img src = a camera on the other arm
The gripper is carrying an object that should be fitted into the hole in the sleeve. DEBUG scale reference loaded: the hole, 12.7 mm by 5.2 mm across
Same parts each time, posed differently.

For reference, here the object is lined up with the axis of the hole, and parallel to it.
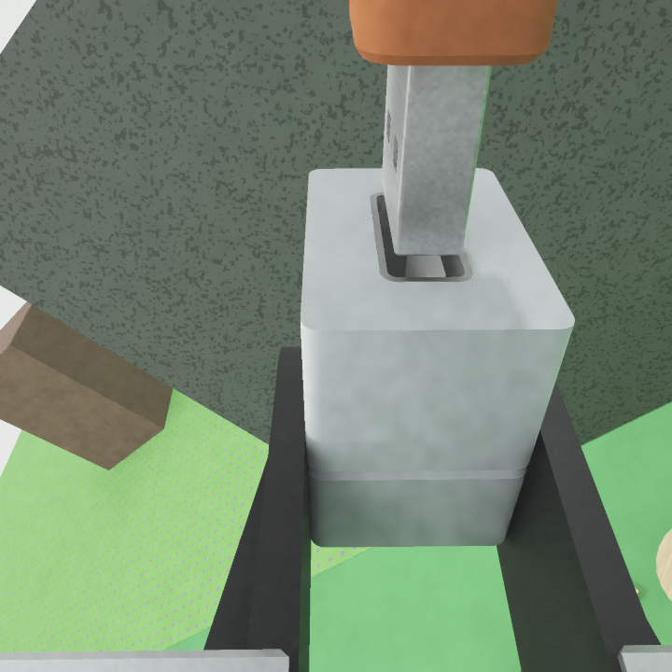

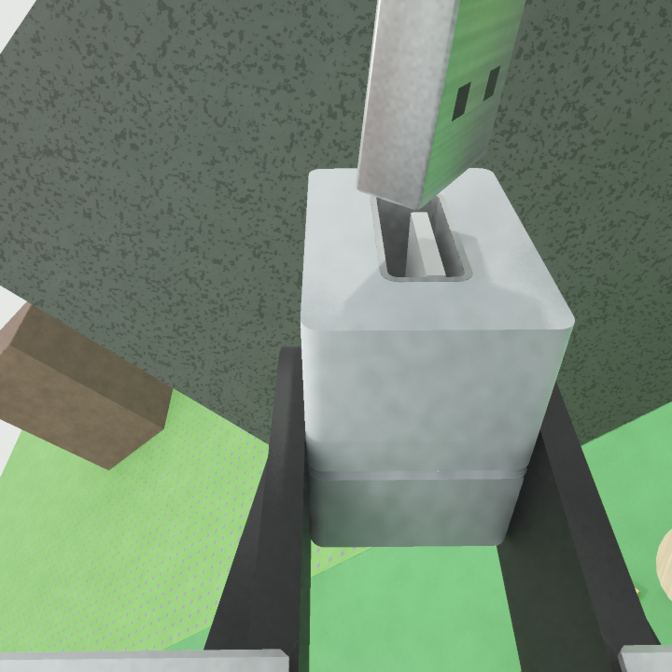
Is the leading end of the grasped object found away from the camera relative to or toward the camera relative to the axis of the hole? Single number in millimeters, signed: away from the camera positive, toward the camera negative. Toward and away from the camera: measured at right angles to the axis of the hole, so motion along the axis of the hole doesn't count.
-1.5
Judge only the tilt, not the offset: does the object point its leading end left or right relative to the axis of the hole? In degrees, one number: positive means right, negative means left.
-5
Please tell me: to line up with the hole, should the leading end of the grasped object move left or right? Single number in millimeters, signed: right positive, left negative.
-0.2
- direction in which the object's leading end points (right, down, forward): [-0.09, 0.77, 0.63]

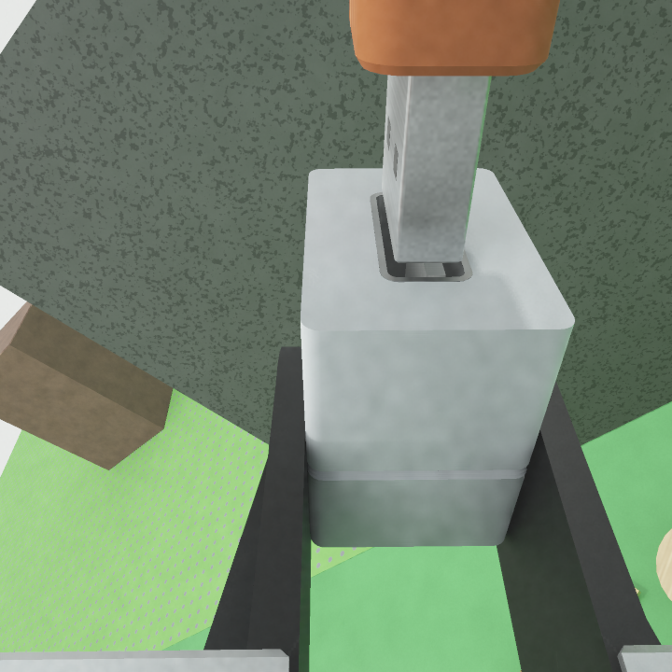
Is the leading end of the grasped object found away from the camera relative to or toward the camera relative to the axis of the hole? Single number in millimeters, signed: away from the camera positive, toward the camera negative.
-0.2
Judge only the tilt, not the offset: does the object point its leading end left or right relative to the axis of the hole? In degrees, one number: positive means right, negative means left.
0
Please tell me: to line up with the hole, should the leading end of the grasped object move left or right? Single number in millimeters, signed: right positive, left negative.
0.0
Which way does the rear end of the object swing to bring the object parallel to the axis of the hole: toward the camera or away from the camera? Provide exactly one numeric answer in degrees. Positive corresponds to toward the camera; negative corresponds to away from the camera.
0
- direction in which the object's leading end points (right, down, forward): [0.00, 0.78, 0.62]

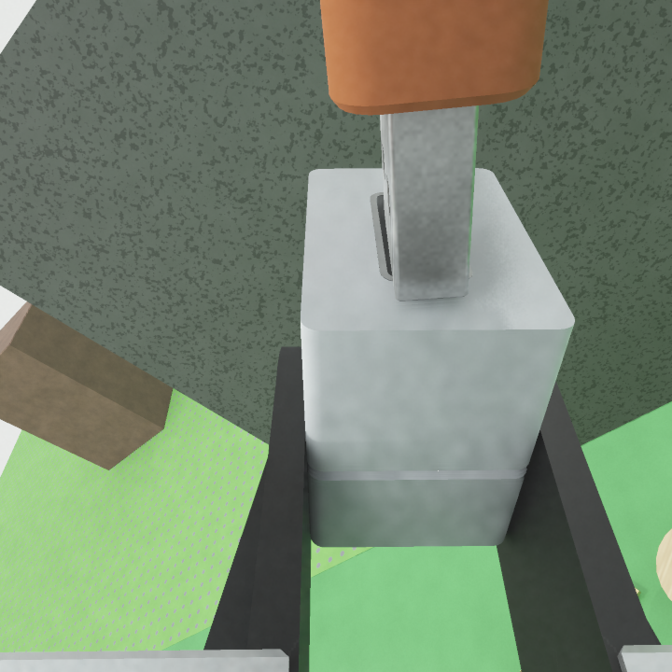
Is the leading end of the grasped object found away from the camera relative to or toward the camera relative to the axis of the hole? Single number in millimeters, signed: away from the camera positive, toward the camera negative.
-3.6
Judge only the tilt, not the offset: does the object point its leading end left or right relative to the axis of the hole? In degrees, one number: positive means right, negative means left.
5
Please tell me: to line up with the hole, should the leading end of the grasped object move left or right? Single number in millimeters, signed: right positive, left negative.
-0.5
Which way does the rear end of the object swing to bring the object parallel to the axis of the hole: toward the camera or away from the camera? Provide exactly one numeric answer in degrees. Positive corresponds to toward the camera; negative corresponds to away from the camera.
-1
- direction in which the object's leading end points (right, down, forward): [0.10, 0.77, 0.63]

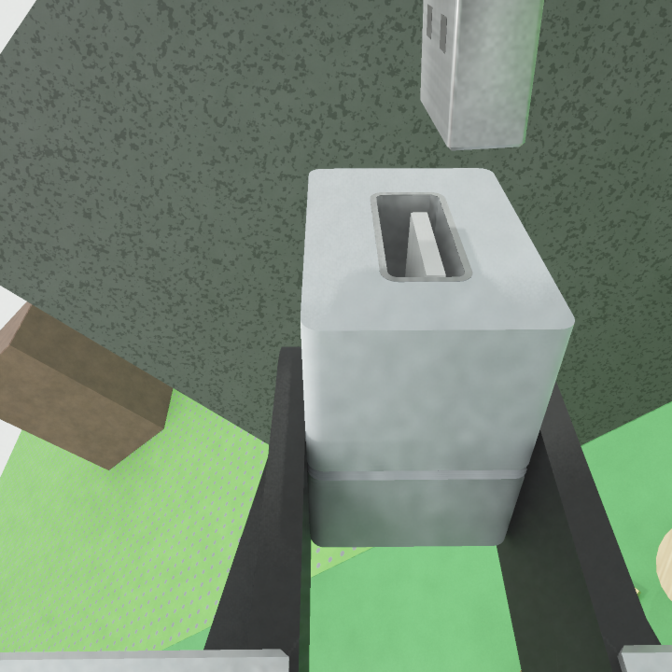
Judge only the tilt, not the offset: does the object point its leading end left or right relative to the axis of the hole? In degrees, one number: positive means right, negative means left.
4
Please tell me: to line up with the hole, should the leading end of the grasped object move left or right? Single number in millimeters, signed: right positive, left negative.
-2.6
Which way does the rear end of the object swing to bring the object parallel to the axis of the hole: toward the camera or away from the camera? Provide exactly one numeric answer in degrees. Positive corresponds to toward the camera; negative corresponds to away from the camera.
3
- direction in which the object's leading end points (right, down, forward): [0.05, 0.82, 0.58]

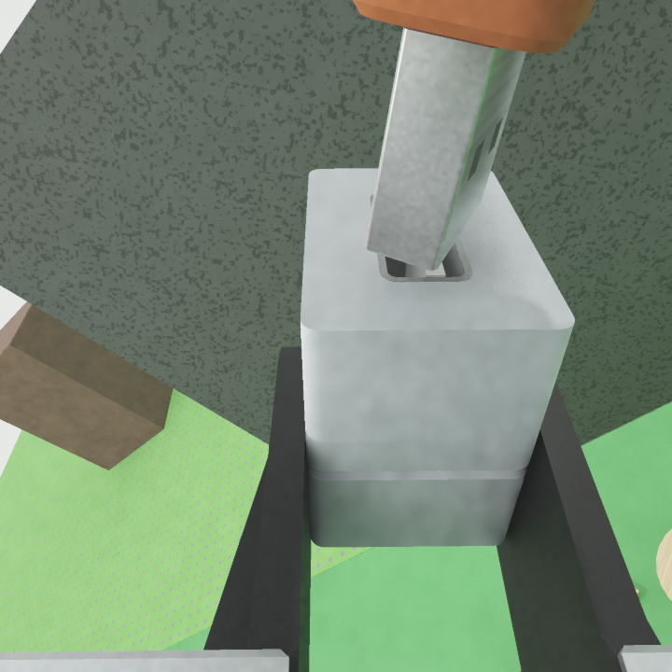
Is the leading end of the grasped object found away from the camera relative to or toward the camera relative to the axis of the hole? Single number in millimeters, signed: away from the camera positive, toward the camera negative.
-4.8
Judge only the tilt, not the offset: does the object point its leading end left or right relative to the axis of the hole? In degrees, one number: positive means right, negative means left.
-7
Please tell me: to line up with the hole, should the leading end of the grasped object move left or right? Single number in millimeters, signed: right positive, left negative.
-0.8
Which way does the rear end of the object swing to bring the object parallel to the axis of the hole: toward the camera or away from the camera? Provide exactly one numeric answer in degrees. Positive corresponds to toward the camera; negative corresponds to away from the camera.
2
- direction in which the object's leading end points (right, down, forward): [-0.13, 0.79, 0.61]

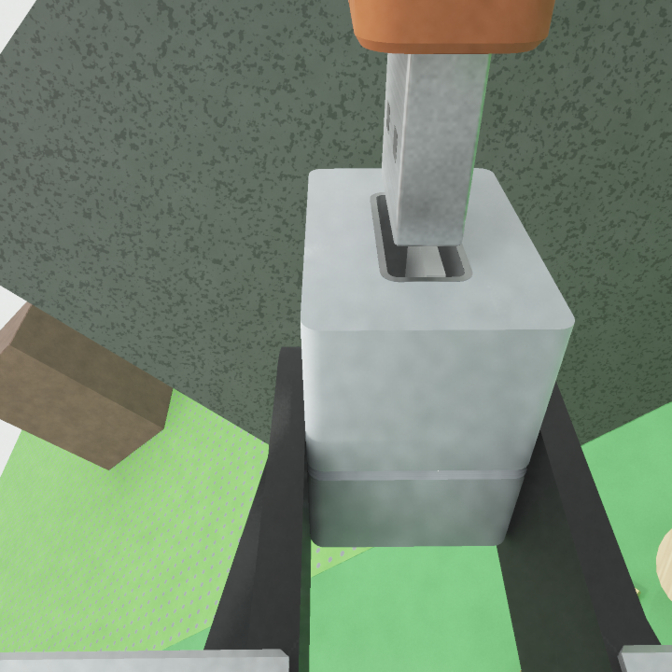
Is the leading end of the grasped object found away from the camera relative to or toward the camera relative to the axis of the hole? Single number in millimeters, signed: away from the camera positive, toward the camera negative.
0.4
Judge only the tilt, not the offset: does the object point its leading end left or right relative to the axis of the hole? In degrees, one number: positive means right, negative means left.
0
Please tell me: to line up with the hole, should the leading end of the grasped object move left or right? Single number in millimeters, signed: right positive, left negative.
0.1
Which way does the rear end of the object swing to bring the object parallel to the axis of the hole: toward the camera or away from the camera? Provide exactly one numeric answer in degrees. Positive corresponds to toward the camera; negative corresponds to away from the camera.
0
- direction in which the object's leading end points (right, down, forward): [0.00, 0.78, 0.62]

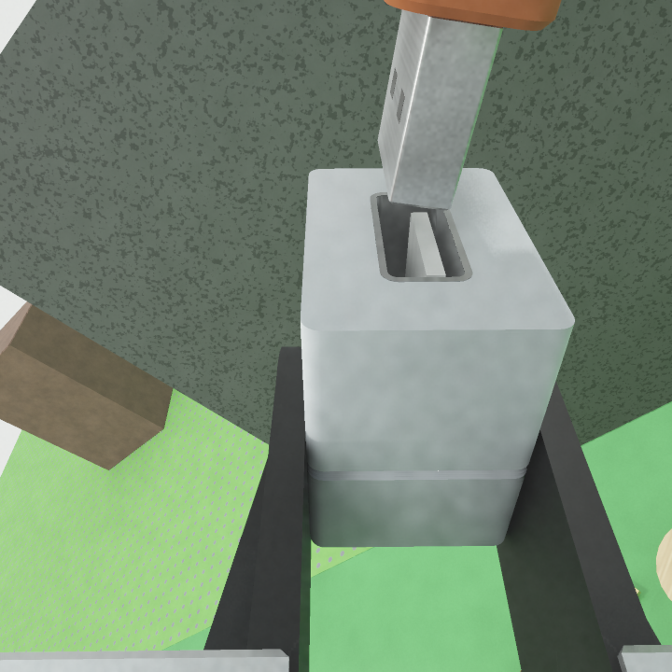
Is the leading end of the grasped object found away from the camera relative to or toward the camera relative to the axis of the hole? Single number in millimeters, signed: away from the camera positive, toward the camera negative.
4.2
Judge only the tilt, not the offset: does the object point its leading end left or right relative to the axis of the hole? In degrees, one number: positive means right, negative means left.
-8
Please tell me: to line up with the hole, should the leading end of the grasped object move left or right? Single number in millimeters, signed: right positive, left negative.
0.8
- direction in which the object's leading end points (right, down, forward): [-0.14, 0.77, 0.62]
